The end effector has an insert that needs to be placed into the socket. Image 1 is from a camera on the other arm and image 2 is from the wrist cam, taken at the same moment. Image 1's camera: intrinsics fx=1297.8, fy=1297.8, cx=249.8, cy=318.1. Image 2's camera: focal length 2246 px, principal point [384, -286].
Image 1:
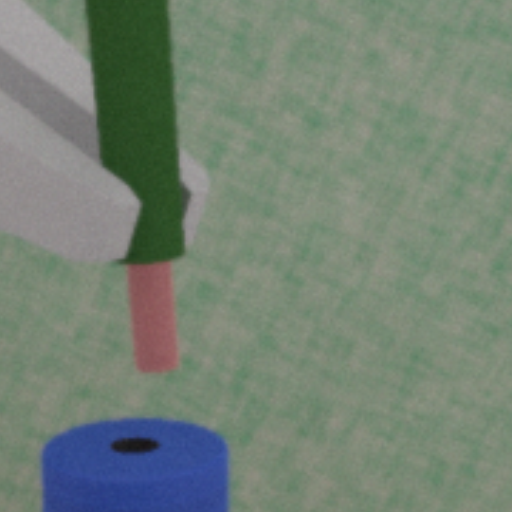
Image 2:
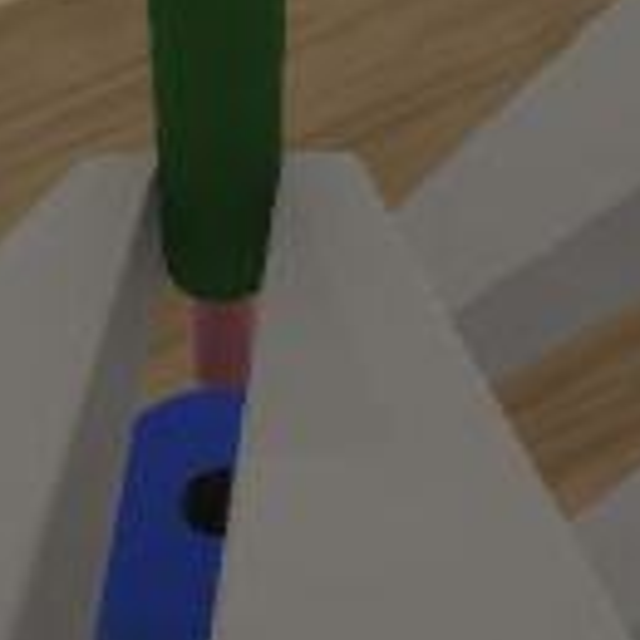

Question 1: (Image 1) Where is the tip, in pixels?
[157, 366]
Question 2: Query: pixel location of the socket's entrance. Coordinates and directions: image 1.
[135, 445]
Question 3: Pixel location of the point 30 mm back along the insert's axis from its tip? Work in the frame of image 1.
[129, 31]
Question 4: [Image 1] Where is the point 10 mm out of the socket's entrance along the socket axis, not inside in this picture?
[132, 343]
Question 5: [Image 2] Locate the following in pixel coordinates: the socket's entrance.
[219, 501]
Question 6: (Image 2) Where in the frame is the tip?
[224, 364]
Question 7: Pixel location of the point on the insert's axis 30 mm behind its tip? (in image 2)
[216, 10]
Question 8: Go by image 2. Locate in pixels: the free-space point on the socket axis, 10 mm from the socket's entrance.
[208, 397]
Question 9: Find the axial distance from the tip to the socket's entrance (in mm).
8.5 mm
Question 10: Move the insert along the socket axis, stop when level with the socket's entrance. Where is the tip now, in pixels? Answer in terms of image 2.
[232, 453]
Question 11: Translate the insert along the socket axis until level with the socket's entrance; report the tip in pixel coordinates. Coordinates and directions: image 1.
[158, 454]
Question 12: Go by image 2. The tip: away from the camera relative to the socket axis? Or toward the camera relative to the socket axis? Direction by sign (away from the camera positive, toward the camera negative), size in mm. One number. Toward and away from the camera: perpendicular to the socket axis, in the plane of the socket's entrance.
+3.4
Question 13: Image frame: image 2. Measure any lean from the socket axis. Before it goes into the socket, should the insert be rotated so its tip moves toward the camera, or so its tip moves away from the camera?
It should be rotated so its tip moves toward the camera.
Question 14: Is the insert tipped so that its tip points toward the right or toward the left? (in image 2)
Its tip points toward the left.
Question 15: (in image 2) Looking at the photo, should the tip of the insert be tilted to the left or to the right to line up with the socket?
To the right.
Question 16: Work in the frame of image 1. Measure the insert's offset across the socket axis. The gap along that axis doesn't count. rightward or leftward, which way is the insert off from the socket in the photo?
rightward
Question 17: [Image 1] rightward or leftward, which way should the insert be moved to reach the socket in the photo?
leftward
